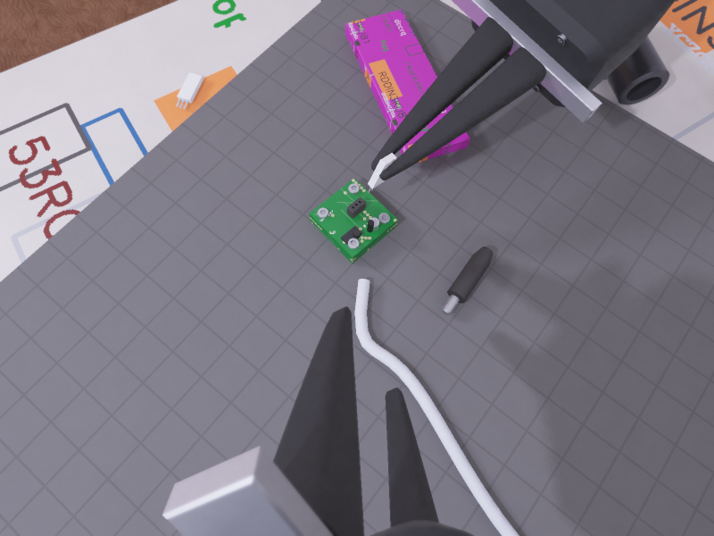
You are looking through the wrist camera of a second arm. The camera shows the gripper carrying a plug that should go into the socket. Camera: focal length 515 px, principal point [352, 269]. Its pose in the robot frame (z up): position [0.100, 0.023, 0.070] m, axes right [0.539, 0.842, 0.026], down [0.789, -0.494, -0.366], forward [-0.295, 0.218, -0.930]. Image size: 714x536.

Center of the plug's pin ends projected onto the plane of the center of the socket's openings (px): [370, 203]

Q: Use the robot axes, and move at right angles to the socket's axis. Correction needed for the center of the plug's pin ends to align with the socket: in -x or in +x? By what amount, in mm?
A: -x, 3.5 mm

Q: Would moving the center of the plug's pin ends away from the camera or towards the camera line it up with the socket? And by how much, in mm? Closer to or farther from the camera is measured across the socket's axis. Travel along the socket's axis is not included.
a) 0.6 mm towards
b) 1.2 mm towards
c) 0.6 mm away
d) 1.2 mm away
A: b

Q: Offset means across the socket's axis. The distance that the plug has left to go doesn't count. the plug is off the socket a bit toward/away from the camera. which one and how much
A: away, 1.2 mm

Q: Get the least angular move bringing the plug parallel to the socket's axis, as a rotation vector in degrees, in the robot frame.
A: [15, -3, 0]
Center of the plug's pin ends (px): [371, 190]
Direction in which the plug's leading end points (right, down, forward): [-0.28, 0.44, 0.85]
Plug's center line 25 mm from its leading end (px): [387, 160]

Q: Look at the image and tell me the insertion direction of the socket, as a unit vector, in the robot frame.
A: [0.00, 0.00, -1.00]
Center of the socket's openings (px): [356, 204]
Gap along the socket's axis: 14.5 mm

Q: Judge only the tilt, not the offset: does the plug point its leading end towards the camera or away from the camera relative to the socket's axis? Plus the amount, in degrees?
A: Towards, 7 degrees
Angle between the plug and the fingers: 60 degrees
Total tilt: 16 degrees
